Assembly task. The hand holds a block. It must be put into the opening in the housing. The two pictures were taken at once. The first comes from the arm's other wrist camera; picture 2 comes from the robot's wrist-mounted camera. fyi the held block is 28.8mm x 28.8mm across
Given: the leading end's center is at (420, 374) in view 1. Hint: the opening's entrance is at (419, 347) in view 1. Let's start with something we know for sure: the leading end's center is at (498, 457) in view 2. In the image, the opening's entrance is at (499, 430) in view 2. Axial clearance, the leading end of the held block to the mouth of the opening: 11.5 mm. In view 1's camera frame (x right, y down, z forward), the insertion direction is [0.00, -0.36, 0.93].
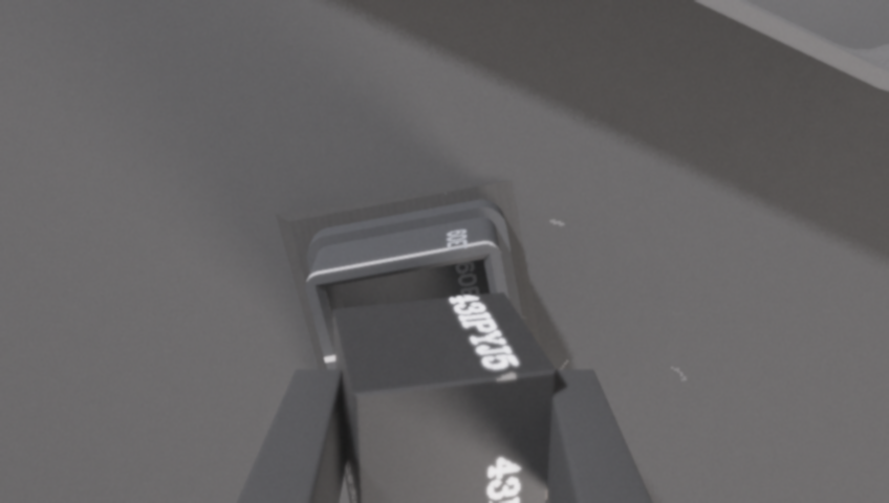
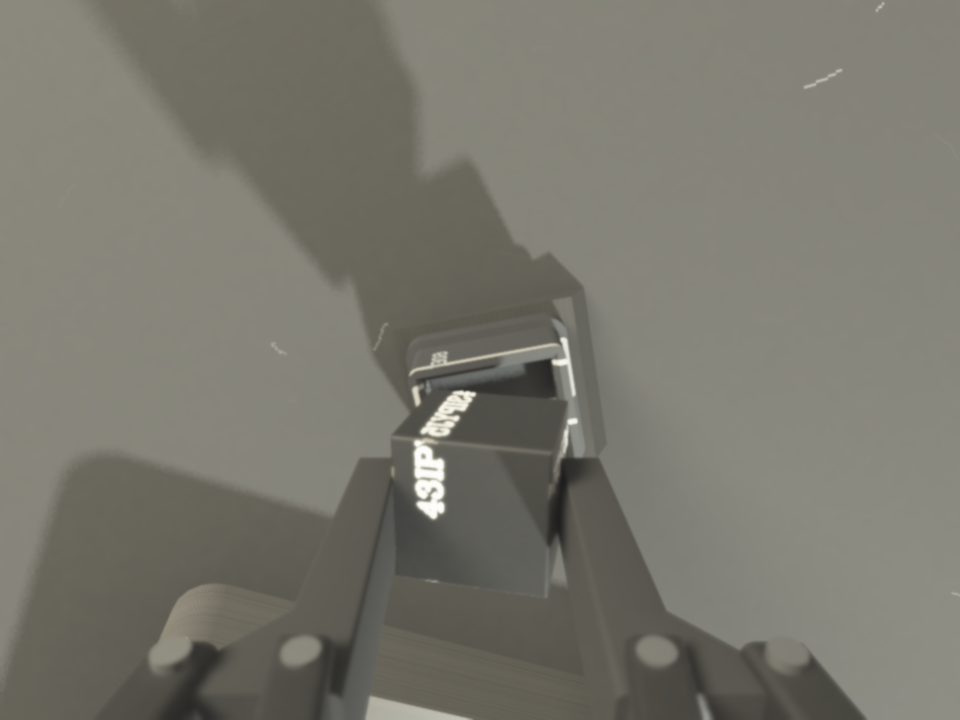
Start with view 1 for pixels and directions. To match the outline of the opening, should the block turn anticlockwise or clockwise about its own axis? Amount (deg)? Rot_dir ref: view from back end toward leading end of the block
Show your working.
Across its leading end, its midline runs from (339, 383) to (498, 365)
Matched to the opening, that would run from (341, 397) to (497, 352)
So it's rolled about 11° clockwise
So: anticlockwise, 11°

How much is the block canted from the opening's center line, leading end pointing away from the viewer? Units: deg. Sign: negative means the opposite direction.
-2

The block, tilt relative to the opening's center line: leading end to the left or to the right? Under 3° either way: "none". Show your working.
Leading end at (420, 374)
20 mm back along its center line: (446, 442)
If it were straight, that would be at (417, 439)
The difference has a component of 30.0 px to the right
At about 6.63 px/mm, that's 30.0 / 6.63 = 4.5 mm
Its back end leans asin(4.5 / 20) = 13° that way, so its leading end points to the left
So: left

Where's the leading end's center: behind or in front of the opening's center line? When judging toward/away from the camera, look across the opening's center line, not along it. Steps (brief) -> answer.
View 1: leading end at (420, 374), opening at (419, 347)
View 2: leading end at (498, 457), opening at (499, 430)
Let g be the gap along the axis, d the offset away from view 1's camera, and s the offset to the right in view 1
s ≈ 0.3 mm
In view 1 it looks 4.5 mm out along the axis: 0.46 g + 0.89 d = 4.5
In view 2 it looks 5.7 mm out along the axis: 0.43 g - 0.9 d - 0.11 s = 5.7
Solving: g = 11.5 mm, d = -0.9 mm
So: in front
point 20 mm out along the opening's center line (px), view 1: (416, 404)
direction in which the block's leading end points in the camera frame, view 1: [-0.23, -0.39, 0.89]
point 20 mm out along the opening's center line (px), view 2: (501, 473)
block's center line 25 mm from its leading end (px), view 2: (470, 515)
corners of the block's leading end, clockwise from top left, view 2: (434, 390), (566, 401), (561, 523), (436, 508)
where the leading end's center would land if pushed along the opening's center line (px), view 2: (497, 434)
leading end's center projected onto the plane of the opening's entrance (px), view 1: (421, 343)

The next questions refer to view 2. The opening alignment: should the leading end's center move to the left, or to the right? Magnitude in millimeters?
right, 0.4 mm
